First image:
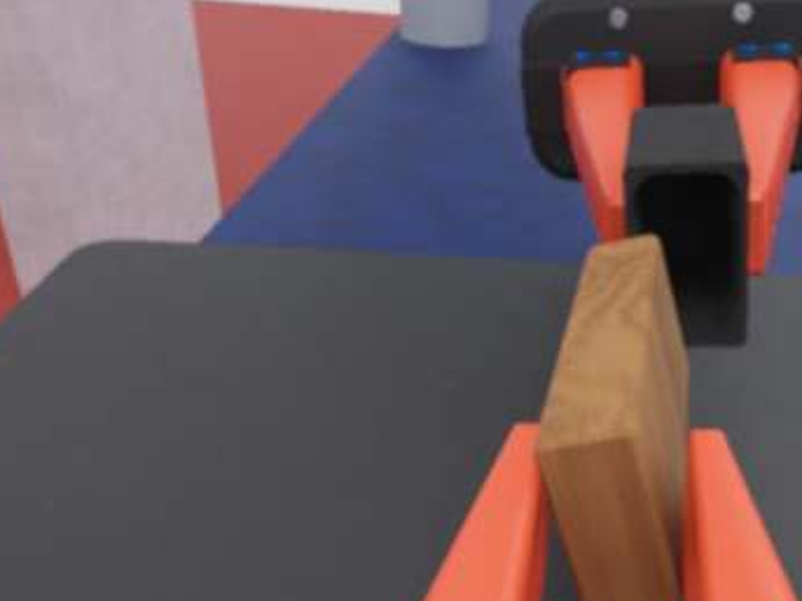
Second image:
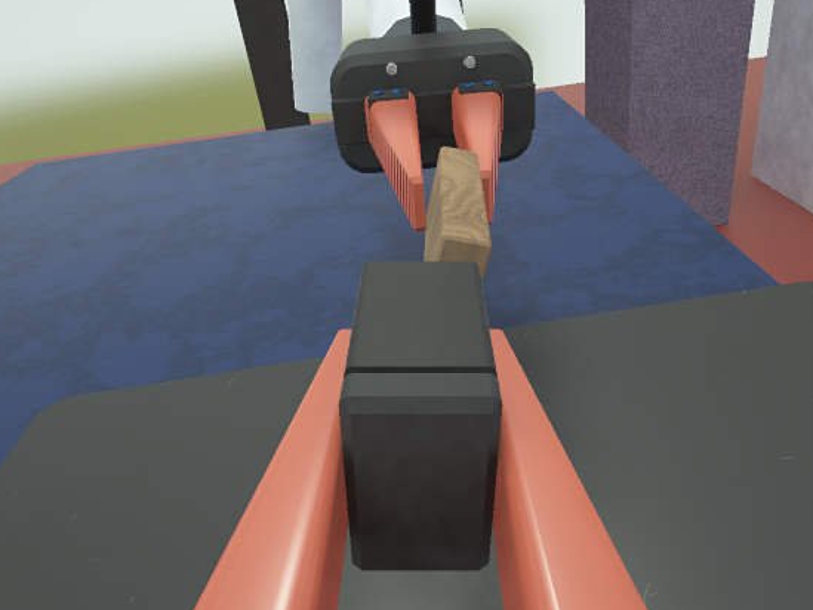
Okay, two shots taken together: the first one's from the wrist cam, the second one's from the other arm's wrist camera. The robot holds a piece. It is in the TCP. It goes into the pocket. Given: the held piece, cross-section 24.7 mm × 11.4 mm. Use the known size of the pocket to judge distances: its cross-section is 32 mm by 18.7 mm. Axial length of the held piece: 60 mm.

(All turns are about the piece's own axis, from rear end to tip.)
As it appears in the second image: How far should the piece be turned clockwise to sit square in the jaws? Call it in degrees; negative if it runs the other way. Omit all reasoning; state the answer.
-15

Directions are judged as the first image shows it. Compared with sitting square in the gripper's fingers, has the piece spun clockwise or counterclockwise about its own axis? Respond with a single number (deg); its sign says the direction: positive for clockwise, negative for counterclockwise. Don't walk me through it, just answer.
-15
